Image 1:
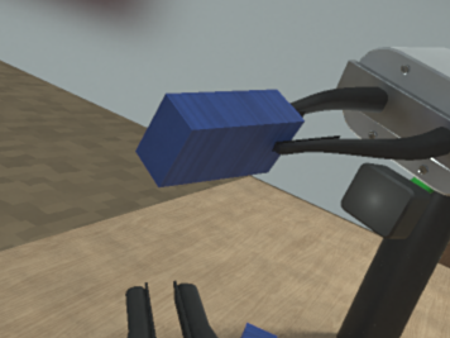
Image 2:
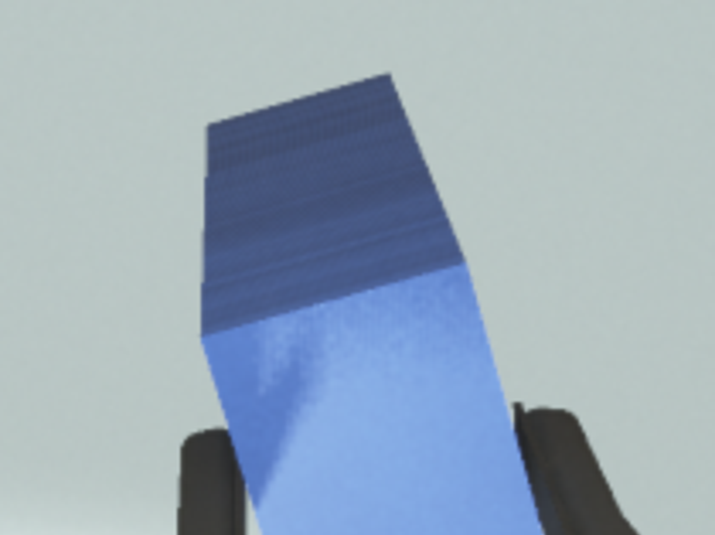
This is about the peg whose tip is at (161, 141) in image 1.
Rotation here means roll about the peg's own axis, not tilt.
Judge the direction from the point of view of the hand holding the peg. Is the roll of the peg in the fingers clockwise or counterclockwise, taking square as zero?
counterclockwise
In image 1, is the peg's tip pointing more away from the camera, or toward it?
toward
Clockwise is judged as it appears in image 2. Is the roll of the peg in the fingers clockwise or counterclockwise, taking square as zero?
counterclockwise
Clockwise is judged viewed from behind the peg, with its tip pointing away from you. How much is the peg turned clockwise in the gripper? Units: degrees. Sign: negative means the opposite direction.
-12.8
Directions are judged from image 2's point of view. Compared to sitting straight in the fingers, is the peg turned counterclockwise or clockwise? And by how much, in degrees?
12.8° counterclockwise
